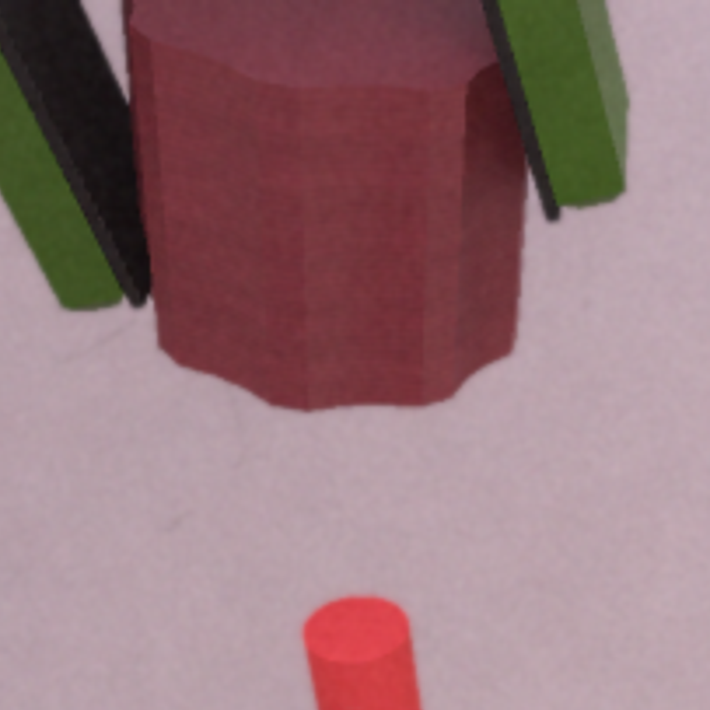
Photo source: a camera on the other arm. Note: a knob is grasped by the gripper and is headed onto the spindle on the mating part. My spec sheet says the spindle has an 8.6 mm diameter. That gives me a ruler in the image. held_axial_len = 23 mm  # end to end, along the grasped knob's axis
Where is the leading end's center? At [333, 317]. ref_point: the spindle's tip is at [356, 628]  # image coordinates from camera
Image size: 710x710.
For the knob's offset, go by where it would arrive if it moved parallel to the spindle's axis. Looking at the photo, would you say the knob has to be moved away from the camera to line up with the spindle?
No
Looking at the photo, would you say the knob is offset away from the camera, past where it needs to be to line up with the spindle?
Yes
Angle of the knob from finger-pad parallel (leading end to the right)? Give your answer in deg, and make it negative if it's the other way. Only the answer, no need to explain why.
-20
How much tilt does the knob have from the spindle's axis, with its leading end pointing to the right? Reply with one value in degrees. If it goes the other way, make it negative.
-8
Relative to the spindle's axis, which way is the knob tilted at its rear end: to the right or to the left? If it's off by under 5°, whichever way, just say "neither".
Right
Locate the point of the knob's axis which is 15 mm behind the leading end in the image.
[332, 120]
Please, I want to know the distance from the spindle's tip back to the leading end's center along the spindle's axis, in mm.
20
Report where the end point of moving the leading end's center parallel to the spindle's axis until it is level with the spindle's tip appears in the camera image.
[368, 535]
